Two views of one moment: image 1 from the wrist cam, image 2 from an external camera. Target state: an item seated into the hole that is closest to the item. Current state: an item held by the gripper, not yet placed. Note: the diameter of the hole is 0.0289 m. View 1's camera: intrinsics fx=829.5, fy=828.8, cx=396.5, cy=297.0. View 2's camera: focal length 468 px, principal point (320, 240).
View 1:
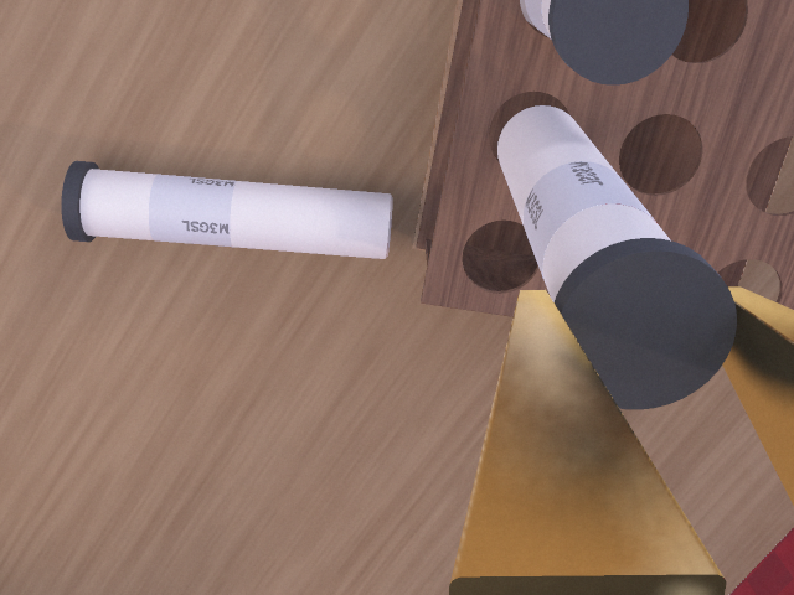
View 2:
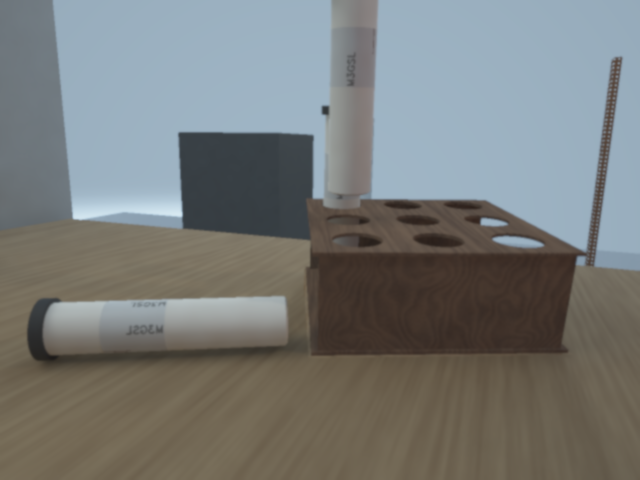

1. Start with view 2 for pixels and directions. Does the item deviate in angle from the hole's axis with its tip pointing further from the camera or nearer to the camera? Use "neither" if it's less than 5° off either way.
neither
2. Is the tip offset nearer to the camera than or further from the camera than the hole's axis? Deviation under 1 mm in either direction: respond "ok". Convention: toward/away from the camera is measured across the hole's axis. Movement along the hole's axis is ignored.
ok
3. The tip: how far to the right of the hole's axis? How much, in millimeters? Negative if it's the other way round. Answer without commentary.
-0.2
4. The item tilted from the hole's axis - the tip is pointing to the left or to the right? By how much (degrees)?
0.4° right
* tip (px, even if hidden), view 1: (539, 147)
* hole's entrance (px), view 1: (531, 133)
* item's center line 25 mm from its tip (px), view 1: (552, 169)
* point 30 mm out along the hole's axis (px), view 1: (545, 156)
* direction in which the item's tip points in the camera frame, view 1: [0.00, -0.43, 0.90]
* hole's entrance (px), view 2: (348, 219)
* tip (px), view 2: (349, 191)
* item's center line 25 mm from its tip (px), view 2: (350, 152)
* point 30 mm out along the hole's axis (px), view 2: (350, 174)
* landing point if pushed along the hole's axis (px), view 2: (348, 219)
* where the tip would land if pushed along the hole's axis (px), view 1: (530, 133)
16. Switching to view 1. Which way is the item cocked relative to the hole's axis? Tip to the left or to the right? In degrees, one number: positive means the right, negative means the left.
0.6
